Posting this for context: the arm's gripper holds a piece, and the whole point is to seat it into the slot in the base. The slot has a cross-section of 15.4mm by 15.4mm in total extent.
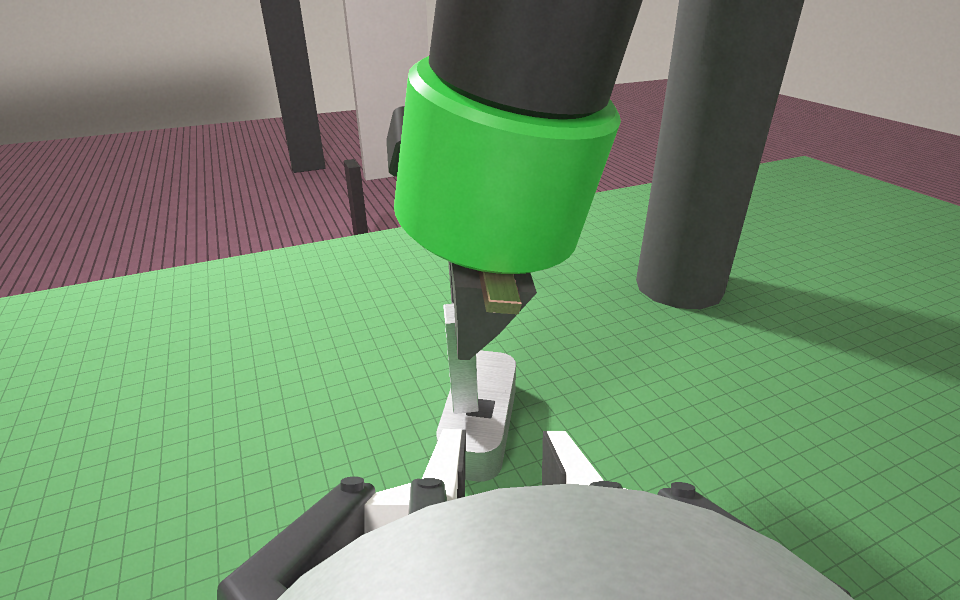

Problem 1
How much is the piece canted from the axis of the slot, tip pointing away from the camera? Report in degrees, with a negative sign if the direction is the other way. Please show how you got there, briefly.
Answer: If it were straight, the piece would be seen about 47° from end-on
It's seen about 40° from end-on
Its rear end leans 47 - 40 = 7° closer to the camera, so its tip points farther from the camera
Answer: 7

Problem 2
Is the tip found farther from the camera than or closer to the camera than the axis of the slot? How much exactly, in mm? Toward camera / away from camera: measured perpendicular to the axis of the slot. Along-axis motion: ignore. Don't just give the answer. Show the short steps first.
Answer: Tip at [464, 403], slot at [480, 407]
Gap along the axis ≈ 8.0 mm
Pushed straight in, it lands at [465, 414]
Its miss has a component of 5.7 px closer to the camera
Scale that way ≈ 1.19 px/mm
Offset = 5.7 / 1.19 = 4.8 mm
Answer: Closer, 4.8 mm

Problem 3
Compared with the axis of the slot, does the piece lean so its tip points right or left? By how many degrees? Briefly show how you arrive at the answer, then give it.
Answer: Tip at [464, 403]
30 mm back along its center line: [462, 368]
If it were straight, that would be at [463, 362]
The difference has a component of 1.3 px left
At about 1.83 px/mm, that's 1.3 / 1.83 = 0.7 mm
Its rear end leans asin(0.7 / 30) = 1° that way, so its tip points right
Answer: Right, 1°

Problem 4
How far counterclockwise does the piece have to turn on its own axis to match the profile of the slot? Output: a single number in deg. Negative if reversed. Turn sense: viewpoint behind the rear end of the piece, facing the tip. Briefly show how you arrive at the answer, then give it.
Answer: Across its tip, its midline runs from [453, 405] to [475, 402]
Matched to the slot, that would run from [453, 402] to [475, 405]
So it's rolled about 17° counterclockwise
Answer: -17

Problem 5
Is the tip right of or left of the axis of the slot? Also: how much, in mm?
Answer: Left, 9.3 mm
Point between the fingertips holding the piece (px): [460, 337]
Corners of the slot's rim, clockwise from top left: [470, 397], [495, 400], [491, 418], [465, 415]
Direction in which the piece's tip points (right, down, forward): [0.03, 0.77, 0.64]
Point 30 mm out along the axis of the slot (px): [480, 368]
